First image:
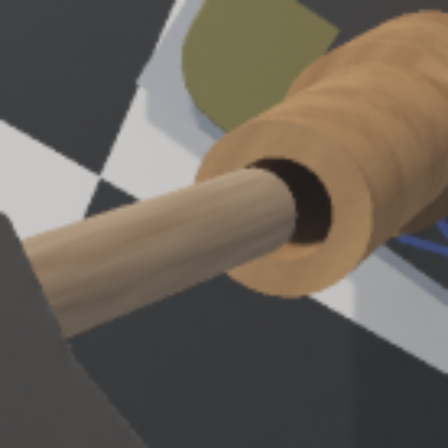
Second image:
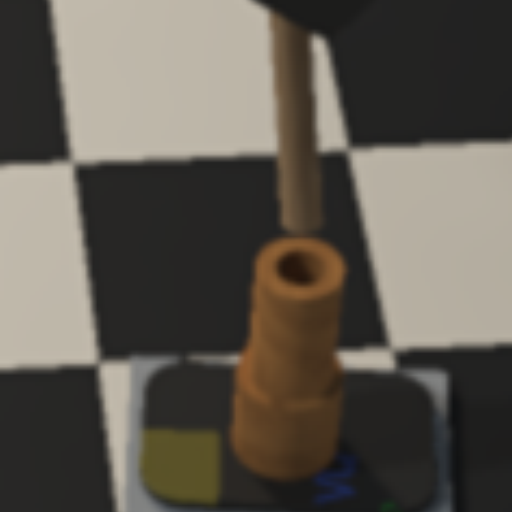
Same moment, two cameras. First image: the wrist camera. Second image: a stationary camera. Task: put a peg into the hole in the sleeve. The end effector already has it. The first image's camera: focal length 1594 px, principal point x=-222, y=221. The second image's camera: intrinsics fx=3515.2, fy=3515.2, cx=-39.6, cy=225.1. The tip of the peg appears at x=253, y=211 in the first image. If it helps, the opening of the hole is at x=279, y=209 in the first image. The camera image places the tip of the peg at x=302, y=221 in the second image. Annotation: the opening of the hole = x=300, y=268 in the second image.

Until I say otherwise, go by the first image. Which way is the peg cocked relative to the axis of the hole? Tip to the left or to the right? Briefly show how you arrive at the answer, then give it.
Tip at x=253, y=211
20 mm back along its center line: x=132, y=256
If it were straight, that would be at x=151, y=282
The difference has a component of 21.6 px to the left
At about 13.3 px/mm, that's 21.6 / 13.3 = 1.6 mm
Its rear end leans asin(1.6 / 20) = 5° that way, so its tip points to the right
=> right
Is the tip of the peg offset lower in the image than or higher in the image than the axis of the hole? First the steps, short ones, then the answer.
Tip at x=253, y=211, hole at x=279, y=209
Gap along the axis ≈ 9.3 mm
Pushed straight in, it lands at x=293, y=184
Its miss has a component of 27.1 px toward the top of the picture
Scale that way ≈ 11.13 px/mm
Offset = 27.1 / 11.13 = 2.4 mm
=> higher
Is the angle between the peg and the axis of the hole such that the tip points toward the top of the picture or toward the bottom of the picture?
down
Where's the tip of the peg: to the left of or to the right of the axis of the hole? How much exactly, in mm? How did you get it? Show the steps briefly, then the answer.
Tip at x=253, y=211, hole at x=279, y=209
Gap along the axis ≈ 9.3 mm
Pushed straight in, it lands at x=293, y=184
Its miss has a component of 11.7 px to the right
Scale that way ≈ 11.62 px/mm
Offset = 11.7 / 11.62 = 1.0 mm
=> 1.0 mm right
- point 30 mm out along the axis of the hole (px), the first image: x=131, y=313
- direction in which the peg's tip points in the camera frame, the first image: [0.66, -0.16, 0.74]
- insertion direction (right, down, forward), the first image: [0.59, -0.26, 0.76]
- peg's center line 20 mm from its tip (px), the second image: x=297, y=136
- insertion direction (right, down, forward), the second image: [0.00, 0.72, 0.70]
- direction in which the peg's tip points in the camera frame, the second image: [0.11, 0.74, 0.66]
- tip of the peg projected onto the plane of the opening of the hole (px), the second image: x=299, y=257
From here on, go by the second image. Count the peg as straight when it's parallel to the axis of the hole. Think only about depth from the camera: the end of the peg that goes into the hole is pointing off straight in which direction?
Toward the camera
